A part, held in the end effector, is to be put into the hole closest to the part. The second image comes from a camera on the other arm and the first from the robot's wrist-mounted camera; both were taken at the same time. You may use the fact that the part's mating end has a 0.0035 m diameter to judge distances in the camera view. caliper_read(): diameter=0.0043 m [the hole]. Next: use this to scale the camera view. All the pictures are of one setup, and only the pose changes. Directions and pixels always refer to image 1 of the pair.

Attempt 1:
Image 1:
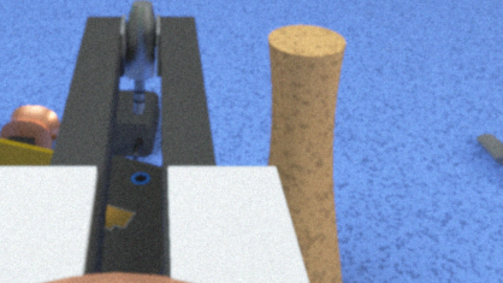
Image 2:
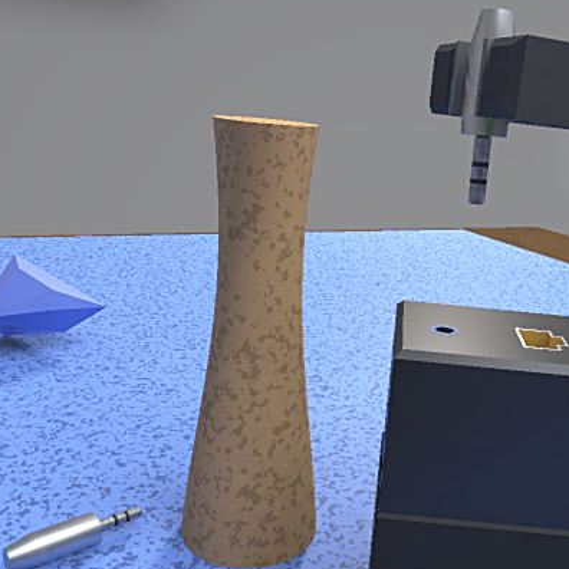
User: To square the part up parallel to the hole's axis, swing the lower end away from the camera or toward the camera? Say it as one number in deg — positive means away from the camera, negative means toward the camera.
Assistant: -1
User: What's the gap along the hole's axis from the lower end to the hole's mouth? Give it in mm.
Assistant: 27.8 mm

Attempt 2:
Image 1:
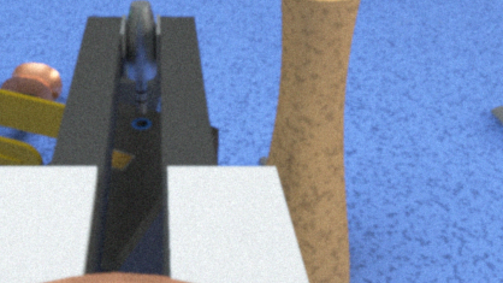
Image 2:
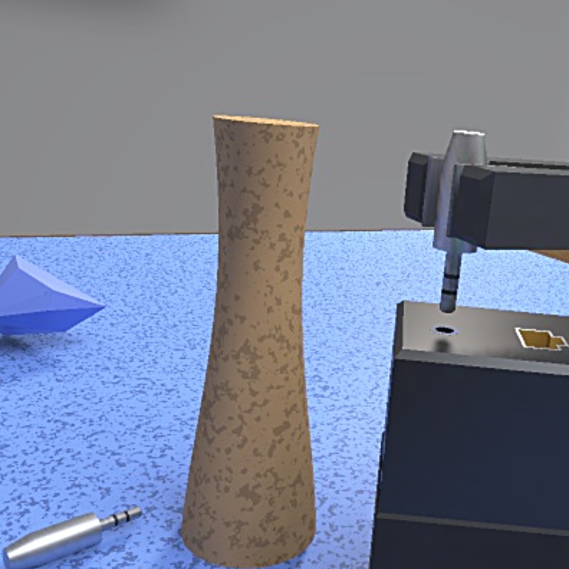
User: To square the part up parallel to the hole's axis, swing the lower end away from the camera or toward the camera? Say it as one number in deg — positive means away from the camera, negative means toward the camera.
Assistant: 0
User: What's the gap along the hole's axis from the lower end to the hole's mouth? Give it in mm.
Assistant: 4.3 mm
